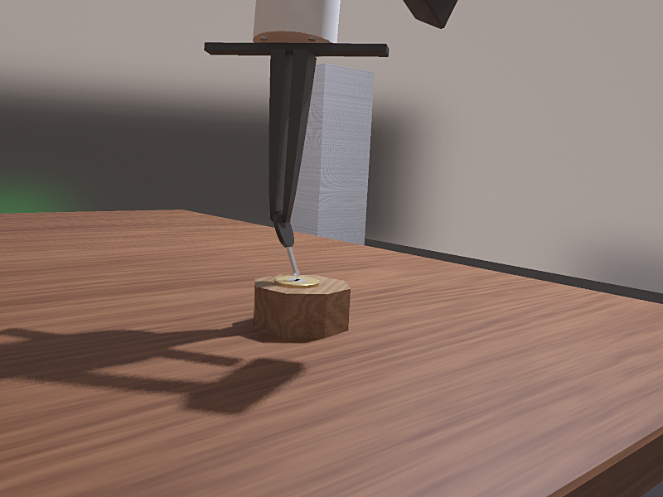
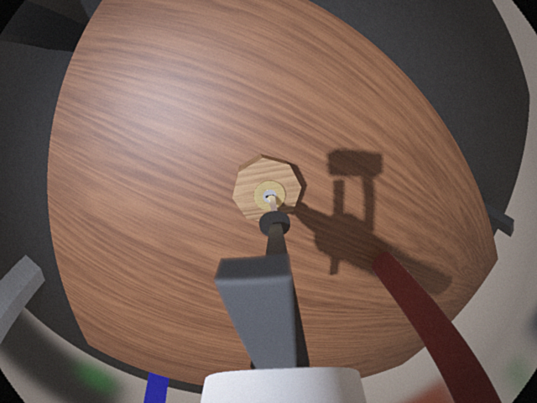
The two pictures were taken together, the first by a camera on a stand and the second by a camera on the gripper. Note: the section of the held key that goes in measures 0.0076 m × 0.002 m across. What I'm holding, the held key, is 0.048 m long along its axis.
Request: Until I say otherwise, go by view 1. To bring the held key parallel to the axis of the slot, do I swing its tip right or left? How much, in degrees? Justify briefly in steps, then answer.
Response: Tip at (297, 276)
30 mm back along its center line: (285, 235)
If it were straight, that would be at (299, 234)
The difference has a component of 13.9 px left
At about 1.45 px/mm, that's 13.9 / 1.45 = 9.6 mm
Its rear end leans asin(9.6 / 30) = 19° that way, so its tip points right
=> Left, 19°
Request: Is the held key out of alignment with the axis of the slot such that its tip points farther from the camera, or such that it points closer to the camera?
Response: Closer
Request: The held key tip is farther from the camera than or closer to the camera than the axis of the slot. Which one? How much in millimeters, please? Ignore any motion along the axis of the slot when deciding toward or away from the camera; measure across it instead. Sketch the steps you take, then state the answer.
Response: View 1: tip at (297, 276), slot at (296, 280)
View 2: tip at (271, 196), slot at (269, 196)
Let g be the gap along the axis, d the offset away from view 1's camera, and s the offset to the right in view 1
s ≈ 0.5 mm
In view 1 it looks 2.2 mm out along the axis: 0.98 g + 0.2 d = 2.2
In view 2 it looks 1.3 mm across the axis (right is positive): -1.0 d - 0.08 s = 1.3
Solving: g = 2.5 mm, d = -1.3 mm
=> Closer, 1.3 mm
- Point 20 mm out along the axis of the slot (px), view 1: (298, 251)
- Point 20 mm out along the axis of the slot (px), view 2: (272, 203)
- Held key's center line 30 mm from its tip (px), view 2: (274, 219)
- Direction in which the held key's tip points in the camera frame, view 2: [-0.08, -0.69, 0.72]
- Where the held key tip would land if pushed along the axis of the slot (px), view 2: (270, 195)
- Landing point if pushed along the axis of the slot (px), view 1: (297, 280)
